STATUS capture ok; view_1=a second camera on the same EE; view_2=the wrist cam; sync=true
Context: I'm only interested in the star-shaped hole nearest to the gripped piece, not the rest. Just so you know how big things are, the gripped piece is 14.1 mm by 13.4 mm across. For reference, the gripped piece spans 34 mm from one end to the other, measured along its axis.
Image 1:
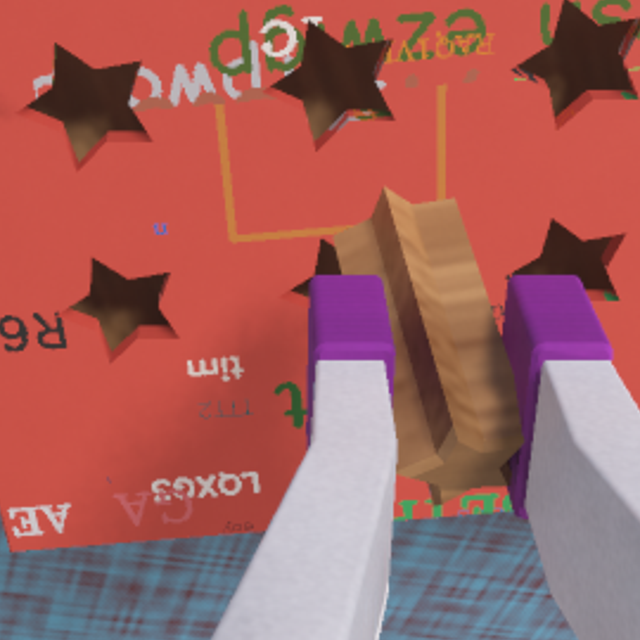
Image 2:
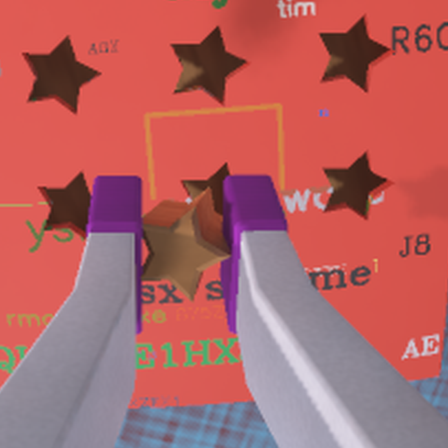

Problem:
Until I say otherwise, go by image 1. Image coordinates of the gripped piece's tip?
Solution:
(395, 225)

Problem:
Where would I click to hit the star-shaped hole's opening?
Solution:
(335, 85)

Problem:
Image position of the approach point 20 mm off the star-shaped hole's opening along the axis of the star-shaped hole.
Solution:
(349, 155)

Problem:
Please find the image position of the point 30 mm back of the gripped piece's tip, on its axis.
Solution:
(458, 440)

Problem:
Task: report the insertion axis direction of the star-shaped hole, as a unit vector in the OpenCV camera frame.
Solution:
[-0.03, -0.59, 0.81]

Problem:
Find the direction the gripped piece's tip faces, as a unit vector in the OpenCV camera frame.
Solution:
[-0.15, -0.79, 0.60]

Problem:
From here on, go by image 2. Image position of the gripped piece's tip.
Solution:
(196, 223)

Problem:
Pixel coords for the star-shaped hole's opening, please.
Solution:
(215, 200)

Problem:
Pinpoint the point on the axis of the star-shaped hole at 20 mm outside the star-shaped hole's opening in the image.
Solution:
(221, 239)

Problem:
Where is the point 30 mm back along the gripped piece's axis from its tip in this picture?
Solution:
(180, 250)

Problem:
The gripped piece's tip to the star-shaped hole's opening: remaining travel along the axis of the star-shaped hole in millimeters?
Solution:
25 mm

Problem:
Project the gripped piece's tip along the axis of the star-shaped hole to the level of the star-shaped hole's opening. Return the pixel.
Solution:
(192, 174)

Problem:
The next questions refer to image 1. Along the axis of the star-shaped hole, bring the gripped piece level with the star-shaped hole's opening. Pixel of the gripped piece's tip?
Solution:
(372, 130)

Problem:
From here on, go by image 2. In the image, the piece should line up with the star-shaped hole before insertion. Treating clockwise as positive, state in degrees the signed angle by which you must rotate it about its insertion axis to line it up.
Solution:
-5°

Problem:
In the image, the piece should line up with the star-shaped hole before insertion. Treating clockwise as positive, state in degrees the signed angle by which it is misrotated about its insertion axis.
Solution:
+5°

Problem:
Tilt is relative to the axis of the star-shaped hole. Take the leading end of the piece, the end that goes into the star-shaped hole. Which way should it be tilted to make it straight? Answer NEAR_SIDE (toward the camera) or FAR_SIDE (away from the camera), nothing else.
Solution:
NEAR_SIDE

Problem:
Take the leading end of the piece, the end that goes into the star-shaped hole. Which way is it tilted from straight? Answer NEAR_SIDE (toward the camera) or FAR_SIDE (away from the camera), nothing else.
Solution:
FAR_SIDE

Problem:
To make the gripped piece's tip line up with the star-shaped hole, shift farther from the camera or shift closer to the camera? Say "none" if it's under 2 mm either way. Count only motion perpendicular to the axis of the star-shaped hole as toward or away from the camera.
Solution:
farther

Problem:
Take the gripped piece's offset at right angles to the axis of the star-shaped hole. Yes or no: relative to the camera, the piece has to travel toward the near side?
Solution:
No

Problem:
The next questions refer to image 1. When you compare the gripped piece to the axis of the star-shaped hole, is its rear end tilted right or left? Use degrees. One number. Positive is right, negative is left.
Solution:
2

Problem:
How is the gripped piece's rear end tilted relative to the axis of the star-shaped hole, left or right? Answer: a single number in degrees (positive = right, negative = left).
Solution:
2
